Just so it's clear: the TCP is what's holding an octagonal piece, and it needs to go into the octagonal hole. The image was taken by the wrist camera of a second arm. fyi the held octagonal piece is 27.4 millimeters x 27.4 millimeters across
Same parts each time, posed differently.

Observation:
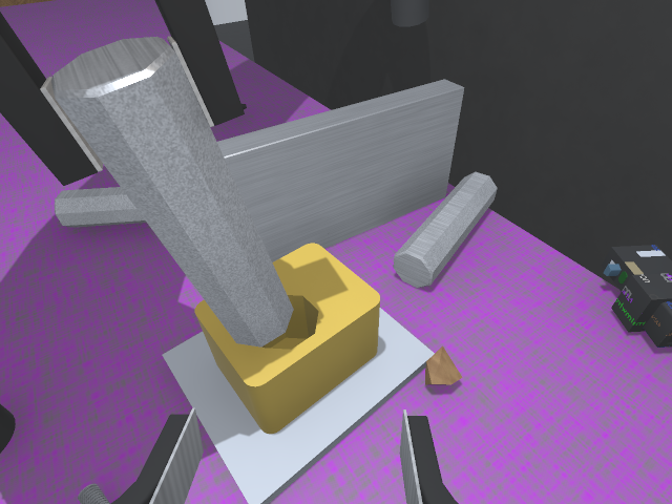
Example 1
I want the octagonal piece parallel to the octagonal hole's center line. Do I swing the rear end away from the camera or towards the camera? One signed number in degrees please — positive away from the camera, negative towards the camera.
5
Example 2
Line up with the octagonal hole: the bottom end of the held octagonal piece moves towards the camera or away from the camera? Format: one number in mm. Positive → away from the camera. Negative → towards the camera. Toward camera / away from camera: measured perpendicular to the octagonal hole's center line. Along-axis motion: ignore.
1.4

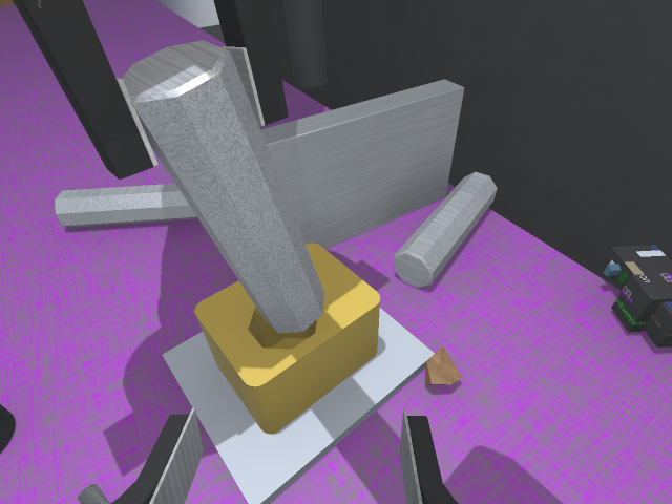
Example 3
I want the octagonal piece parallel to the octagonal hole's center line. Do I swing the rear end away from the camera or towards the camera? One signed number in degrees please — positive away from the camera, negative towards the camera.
6
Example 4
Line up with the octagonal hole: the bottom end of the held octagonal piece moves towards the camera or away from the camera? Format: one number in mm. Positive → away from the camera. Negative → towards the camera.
-2.9

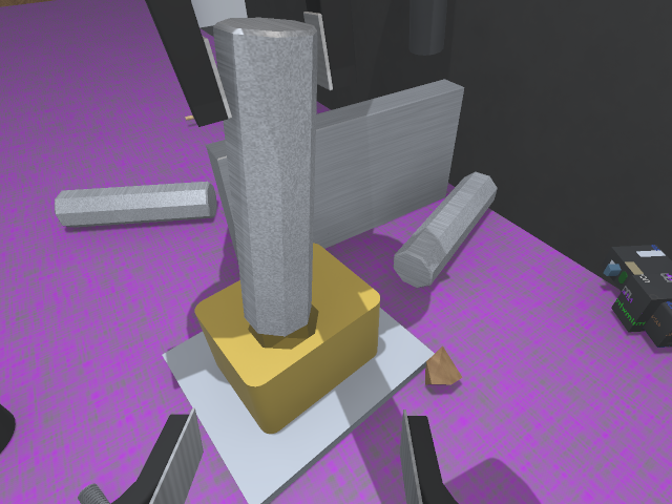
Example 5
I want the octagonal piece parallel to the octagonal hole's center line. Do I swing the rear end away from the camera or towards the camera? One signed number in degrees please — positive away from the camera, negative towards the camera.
-5
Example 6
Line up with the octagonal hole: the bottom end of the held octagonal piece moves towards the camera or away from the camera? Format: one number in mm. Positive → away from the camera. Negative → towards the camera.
1.2

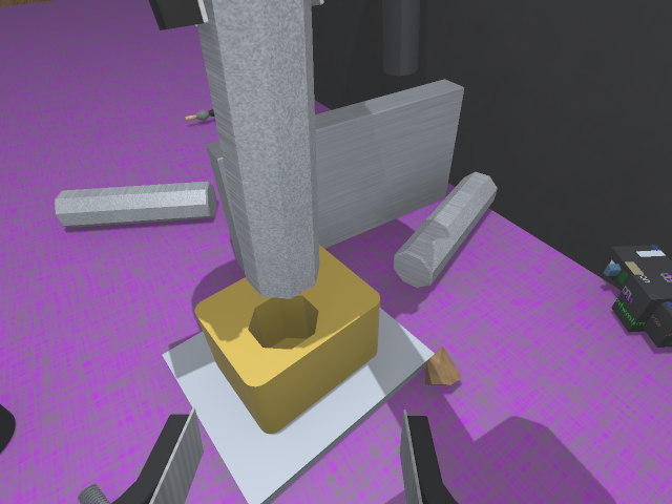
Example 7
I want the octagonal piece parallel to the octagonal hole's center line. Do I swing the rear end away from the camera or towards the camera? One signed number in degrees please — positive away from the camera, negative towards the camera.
-2
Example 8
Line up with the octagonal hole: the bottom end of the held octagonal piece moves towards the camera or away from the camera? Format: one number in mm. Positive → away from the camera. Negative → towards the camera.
2.4

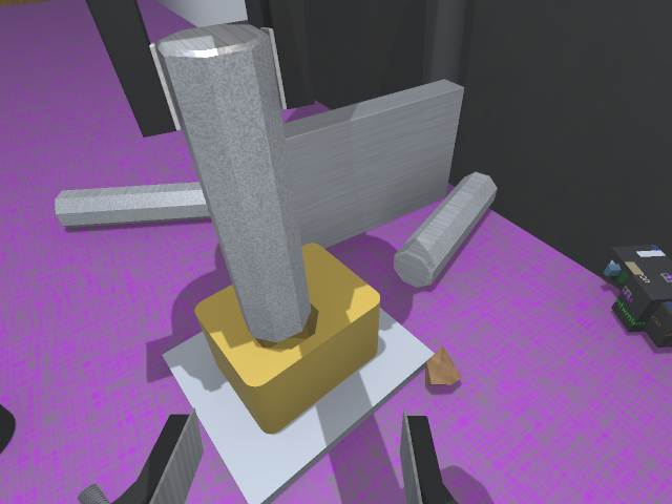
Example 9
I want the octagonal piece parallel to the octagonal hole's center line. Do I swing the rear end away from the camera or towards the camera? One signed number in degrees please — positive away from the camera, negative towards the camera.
-1
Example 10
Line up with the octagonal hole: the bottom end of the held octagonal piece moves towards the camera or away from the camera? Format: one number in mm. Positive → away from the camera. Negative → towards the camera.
1.9

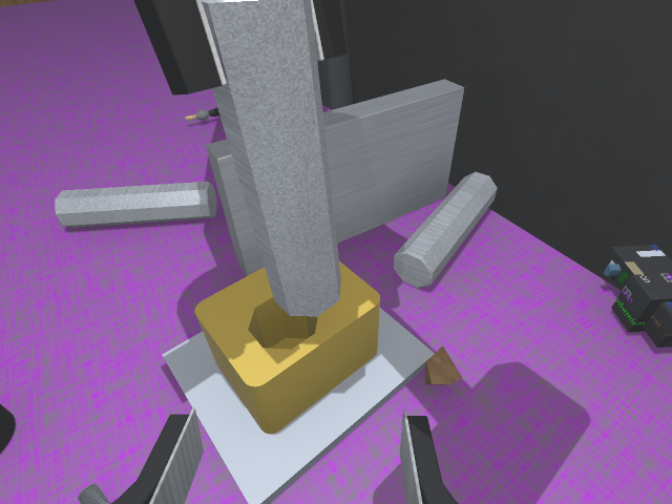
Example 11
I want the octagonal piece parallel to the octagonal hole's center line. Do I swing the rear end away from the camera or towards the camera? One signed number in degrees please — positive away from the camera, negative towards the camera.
1

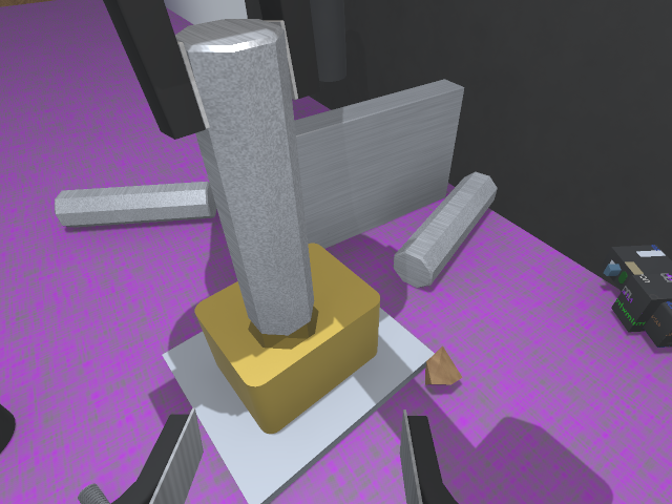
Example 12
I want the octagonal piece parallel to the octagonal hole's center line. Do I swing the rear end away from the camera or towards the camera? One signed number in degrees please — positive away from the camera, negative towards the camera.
0
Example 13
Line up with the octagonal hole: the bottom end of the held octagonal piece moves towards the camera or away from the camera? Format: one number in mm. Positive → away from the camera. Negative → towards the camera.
0.0

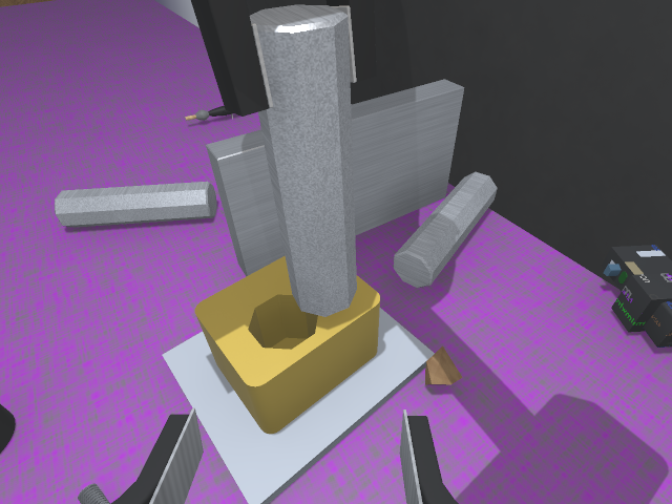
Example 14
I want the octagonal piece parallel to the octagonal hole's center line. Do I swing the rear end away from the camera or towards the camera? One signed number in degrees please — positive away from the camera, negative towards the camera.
-1
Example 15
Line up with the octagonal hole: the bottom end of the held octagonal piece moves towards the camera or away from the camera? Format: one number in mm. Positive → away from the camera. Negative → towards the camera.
-5.3
